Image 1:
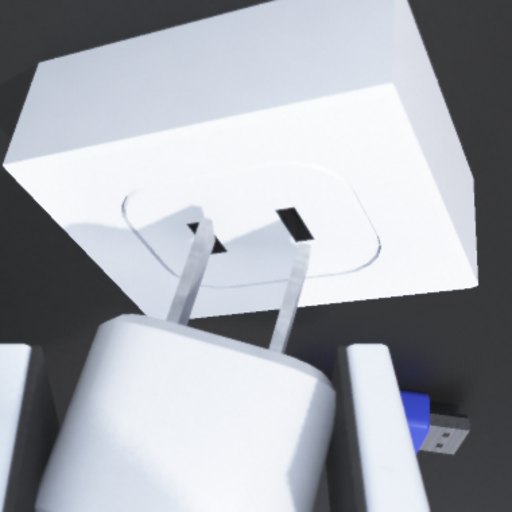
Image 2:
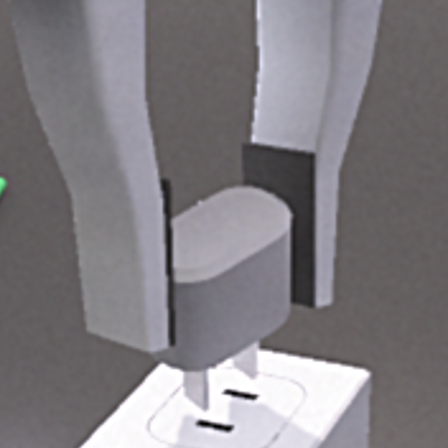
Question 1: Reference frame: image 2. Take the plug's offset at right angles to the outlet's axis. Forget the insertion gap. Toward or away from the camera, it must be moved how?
Toward the camera
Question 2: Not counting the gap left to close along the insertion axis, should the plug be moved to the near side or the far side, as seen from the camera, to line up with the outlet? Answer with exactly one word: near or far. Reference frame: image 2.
near
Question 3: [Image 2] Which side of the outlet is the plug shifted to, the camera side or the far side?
The far side, 3.0 mm.
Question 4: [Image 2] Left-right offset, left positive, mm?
1.2 mm
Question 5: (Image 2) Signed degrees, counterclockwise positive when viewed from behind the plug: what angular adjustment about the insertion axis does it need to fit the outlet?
+25
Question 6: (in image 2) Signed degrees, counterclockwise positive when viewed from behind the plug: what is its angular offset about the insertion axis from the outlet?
-25
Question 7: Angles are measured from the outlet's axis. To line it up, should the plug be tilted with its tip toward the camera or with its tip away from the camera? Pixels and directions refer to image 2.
Tilt it 14° with its tip toward the camera.
